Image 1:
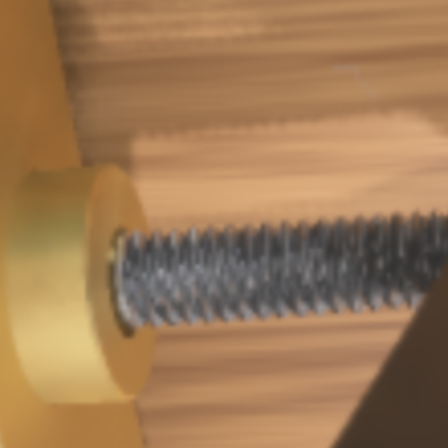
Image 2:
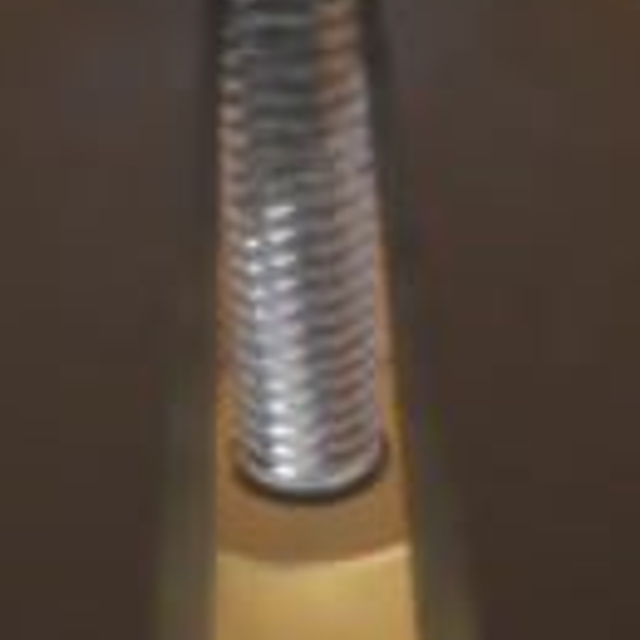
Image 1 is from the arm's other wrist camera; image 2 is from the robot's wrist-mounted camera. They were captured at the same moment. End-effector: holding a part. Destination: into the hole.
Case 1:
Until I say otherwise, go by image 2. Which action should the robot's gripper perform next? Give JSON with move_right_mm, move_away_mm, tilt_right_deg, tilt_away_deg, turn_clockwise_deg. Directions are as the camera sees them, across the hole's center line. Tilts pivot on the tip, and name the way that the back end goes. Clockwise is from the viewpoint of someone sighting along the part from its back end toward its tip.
{"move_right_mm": 0.0, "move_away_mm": -0.4, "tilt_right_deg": 0, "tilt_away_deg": 0, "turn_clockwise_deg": 0}
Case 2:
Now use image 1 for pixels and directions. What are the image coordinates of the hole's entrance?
(125,282)
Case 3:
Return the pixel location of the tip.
(127,280)
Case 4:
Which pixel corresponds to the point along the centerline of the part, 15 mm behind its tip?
(273,270)
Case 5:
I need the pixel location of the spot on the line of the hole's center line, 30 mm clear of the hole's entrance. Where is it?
(422,261)
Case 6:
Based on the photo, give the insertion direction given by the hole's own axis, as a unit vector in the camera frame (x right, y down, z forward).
[-0.99, 0.09, 0.05]
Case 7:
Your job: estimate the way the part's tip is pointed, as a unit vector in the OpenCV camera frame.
[-0.99, 0.09, 0.05]
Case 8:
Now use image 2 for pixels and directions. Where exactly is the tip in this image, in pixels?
(308,450)
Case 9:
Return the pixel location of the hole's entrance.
(308,455)
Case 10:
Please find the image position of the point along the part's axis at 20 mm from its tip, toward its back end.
(299,212)
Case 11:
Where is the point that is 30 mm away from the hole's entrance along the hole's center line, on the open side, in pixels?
(295,83)
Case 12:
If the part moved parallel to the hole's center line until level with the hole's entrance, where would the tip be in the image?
(308,451)
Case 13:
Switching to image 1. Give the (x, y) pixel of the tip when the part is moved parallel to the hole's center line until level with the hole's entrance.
(125,280)
